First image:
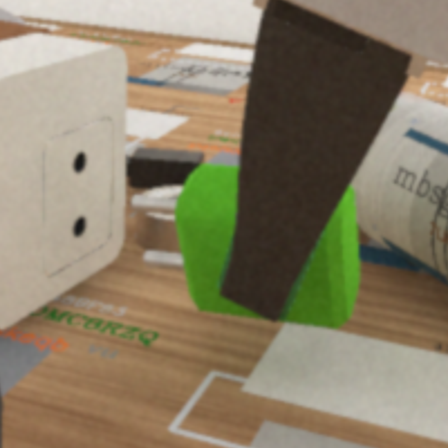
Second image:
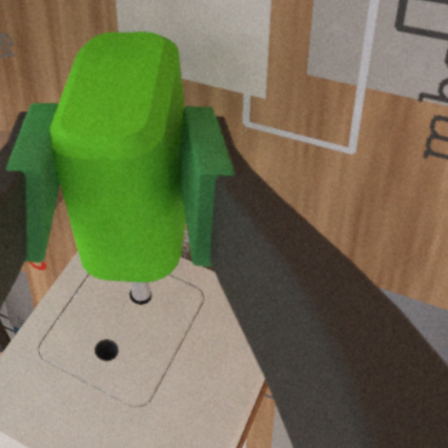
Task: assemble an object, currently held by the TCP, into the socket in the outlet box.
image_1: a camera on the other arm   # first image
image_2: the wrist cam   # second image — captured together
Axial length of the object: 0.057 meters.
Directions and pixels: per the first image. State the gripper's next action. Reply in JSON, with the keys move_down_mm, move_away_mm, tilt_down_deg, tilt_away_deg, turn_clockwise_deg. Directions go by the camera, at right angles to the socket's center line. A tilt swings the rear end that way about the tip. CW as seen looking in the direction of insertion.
{"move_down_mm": -5.4, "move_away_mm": 0.7, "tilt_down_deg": 8, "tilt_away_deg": -7, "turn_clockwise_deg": 18}

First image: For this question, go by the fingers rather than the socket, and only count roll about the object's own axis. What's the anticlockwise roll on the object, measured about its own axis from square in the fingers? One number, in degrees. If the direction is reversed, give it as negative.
-9
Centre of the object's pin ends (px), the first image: [139, 231]
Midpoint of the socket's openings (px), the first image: [79, 195]
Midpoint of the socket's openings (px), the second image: [124, 321]
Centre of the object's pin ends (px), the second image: [147, 261]
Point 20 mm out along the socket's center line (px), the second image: [127, 274]
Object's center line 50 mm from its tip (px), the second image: [119, 107]
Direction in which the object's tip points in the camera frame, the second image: [0.14, 0.77, 0.62]
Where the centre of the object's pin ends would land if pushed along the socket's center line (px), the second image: [142, 313]
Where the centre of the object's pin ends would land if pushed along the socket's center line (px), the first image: [73, 213]

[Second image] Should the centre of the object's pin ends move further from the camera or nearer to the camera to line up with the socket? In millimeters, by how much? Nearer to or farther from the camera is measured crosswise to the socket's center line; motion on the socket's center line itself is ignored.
Nearer, 2.9 mm
